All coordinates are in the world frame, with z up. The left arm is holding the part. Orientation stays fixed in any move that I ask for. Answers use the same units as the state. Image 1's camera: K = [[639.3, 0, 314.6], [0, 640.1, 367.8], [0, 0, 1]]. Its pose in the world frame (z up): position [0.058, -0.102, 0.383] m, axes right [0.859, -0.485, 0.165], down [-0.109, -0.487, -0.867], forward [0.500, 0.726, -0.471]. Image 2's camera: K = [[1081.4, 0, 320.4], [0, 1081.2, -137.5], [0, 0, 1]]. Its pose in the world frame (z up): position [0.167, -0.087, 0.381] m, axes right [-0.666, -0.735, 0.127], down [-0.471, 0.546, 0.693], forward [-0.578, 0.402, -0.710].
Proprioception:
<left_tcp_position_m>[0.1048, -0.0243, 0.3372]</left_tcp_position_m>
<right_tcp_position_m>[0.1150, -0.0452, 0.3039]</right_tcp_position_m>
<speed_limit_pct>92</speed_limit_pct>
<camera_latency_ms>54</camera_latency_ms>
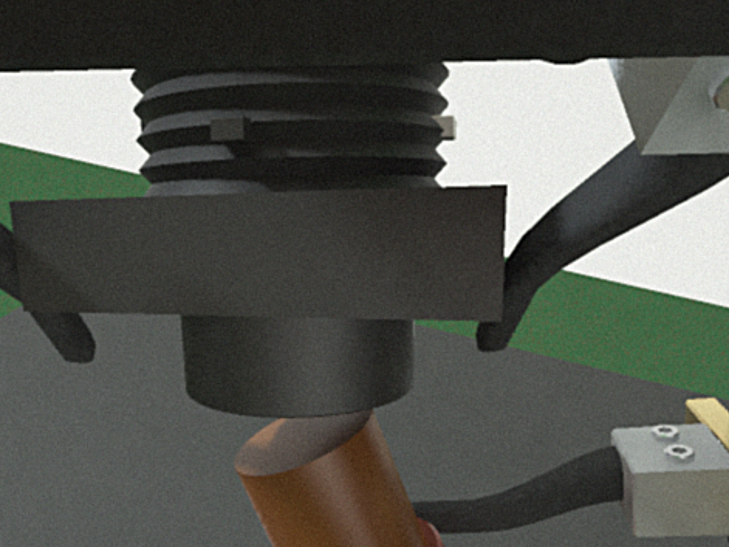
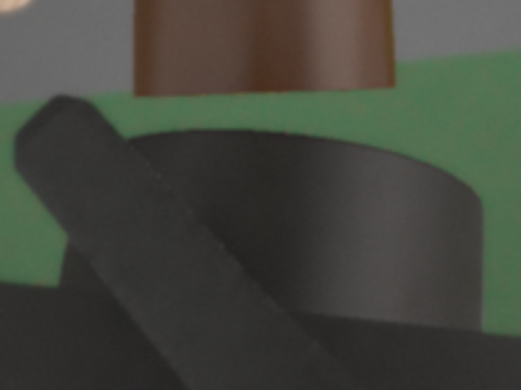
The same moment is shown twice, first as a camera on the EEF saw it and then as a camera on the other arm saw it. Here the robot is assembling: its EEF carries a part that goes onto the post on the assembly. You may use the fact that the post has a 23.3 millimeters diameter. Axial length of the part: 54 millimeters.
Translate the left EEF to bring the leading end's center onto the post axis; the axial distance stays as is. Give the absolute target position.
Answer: [0.1034, -0.0216, 0.3352]
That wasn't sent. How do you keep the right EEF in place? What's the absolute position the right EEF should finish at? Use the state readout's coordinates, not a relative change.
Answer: [0.1150, -0.0452, 0.3039]
